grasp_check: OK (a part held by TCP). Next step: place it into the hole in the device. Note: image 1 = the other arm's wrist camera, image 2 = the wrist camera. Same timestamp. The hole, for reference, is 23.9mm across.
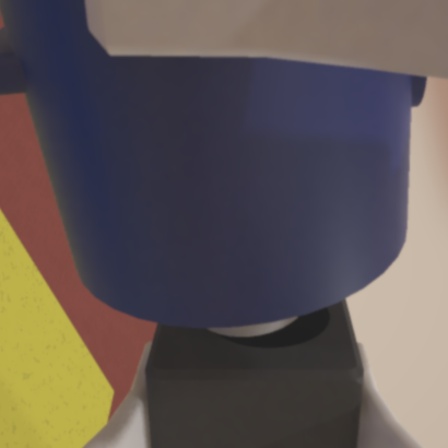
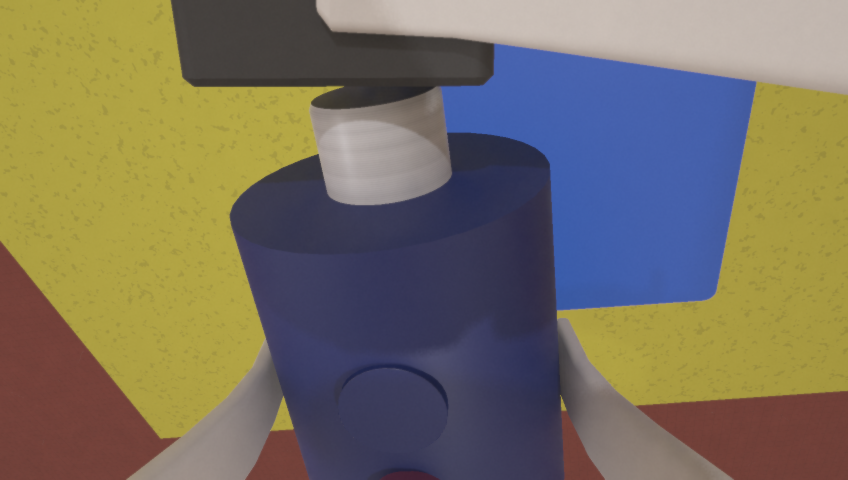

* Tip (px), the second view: [374, 91]
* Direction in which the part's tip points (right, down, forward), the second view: [-0.14, -0.89, -0.43]
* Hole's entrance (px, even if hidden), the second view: [371, 76]
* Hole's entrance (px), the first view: [267, 313]
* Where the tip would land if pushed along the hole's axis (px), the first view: [249, 312]
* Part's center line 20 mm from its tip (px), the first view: [237, 206]
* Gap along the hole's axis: 2.8 mm

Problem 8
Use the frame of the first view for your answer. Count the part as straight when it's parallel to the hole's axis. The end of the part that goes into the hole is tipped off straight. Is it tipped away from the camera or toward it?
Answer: away

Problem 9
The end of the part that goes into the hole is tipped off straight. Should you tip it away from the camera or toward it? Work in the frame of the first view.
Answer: toward
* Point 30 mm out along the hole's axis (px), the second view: [379, 247]
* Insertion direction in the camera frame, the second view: [-0.01, -0.94, -0.35]

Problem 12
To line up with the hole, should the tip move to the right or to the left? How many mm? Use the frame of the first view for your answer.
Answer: 3.4 mm right
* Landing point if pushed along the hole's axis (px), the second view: [373, 75]

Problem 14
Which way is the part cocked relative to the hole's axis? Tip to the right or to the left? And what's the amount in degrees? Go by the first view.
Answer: 6 degrees right

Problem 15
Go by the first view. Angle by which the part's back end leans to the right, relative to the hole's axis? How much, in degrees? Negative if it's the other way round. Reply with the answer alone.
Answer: -6
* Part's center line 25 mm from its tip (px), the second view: [397, 223]
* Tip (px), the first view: [249, 300]
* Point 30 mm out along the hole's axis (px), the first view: [270, 162]

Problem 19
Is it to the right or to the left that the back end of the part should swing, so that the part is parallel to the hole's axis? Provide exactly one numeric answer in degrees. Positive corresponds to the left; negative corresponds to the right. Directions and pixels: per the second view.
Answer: 8

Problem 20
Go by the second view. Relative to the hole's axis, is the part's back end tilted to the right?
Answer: Yes
